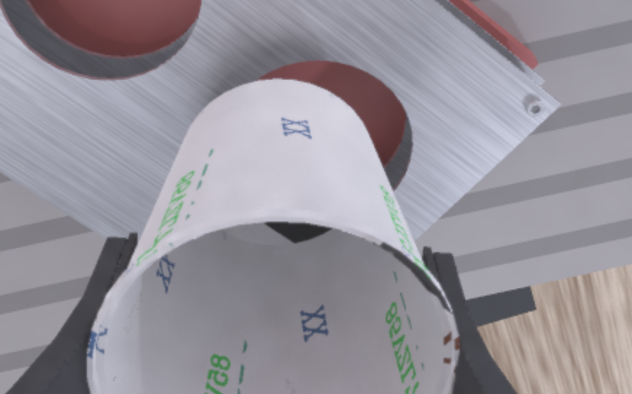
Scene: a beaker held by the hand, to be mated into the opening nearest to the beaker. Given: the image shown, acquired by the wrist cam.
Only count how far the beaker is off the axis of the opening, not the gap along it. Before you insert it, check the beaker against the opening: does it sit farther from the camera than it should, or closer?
Closer

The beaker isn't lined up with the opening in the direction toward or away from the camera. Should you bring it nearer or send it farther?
Farther

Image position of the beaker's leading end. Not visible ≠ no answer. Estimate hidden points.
[277, 166]

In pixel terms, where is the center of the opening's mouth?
[317, 146]

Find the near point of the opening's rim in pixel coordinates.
[321, 60]

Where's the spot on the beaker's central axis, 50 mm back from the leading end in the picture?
[276, 312]

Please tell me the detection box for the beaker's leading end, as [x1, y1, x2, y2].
[180, 79, 373, 245]

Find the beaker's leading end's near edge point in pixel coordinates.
[278, 79]

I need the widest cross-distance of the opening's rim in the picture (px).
190 px

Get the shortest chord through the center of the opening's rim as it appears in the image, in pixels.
163 px

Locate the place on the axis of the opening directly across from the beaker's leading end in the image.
[318, 177]

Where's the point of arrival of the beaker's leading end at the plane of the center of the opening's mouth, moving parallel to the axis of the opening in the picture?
[279, 135]

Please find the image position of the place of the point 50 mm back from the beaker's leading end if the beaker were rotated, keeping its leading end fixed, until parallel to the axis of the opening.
[266, 314]
